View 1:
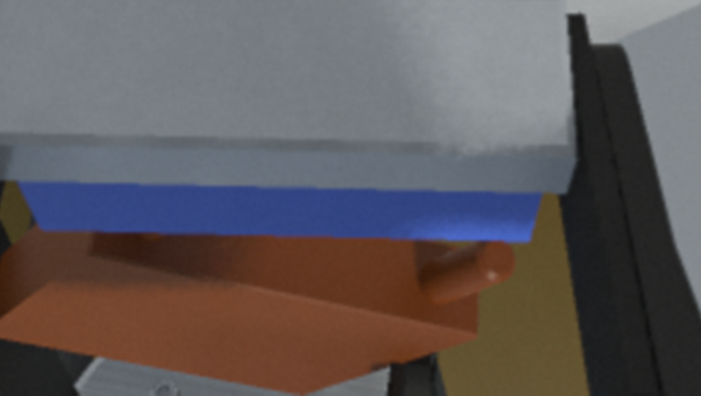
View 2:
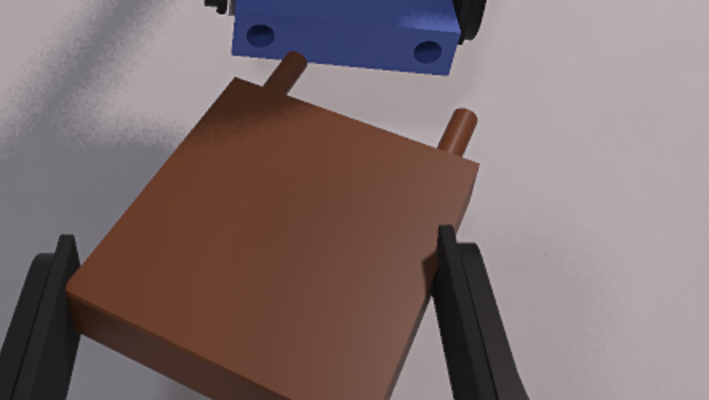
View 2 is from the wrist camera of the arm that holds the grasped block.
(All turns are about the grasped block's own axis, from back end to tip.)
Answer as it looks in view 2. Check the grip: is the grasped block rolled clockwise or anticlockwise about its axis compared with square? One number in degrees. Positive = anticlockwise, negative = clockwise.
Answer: -4
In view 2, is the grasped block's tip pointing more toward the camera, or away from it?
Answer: away
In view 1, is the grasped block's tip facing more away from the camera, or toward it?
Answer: toward
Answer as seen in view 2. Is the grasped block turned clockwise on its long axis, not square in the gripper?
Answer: yes
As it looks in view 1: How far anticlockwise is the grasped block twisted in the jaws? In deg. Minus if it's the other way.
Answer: +4
